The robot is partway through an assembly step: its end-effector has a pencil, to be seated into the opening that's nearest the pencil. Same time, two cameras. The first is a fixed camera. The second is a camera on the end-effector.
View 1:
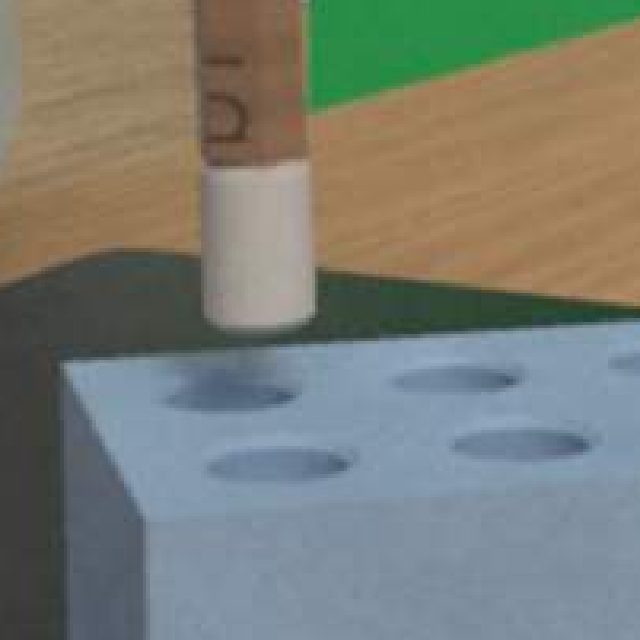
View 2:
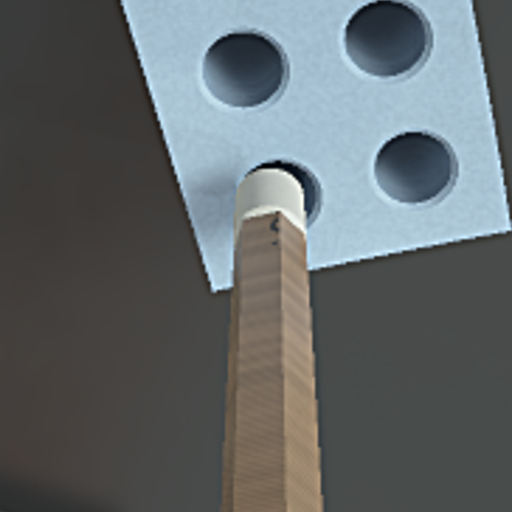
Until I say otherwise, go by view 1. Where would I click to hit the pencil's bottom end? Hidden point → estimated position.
(260, 324)

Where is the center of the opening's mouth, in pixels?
(228, 390)

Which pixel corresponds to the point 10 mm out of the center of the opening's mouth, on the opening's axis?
(226, 269)

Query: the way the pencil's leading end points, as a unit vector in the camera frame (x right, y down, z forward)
[0.02, 0.98, 0.20]

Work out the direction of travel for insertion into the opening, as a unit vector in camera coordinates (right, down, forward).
[0.00, 0.98, 0.19]

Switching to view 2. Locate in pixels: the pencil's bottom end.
(269, 196)

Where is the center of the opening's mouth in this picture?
(277, 198)

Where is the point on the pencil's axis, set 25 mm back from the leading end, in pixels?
(269, 286)

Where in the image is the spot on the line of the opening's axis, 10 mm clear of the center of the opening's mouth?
(277, 228)

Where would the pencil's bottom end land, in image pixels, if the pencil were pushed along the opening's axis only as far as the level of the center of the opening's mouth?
(269, 181)

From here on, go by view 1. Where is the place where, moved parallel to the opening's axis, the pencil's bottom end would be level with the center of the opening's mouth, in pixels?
(261, 387)

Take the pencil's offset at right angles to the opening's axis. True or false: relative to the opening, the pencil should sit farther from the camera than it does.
False

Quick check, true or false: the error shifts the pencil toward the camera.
False

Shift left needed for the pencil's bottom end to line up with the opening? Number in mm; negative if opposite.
2.6

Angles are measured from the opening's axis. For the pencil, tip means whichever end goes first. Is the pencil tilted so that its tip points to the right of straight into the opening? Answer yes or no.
yes

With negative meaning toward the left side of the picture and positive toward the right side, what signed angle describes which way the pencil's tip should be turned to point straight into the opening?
-2°

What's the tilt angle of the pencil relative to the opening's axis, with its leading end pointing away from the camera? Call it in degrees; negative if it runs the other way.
1

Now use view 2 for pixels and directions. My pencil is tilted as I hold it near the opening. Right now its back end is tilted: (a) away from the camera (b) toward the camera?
a

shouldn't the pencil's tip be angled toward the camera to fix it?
no

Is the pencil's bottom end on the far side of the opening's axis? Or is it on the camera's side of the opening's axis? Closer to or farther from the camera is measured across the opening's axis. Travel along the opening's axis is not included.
camera's side

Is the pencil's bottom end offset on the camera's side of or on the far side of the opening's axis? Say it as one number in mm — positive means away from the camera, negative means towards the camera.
-2.6
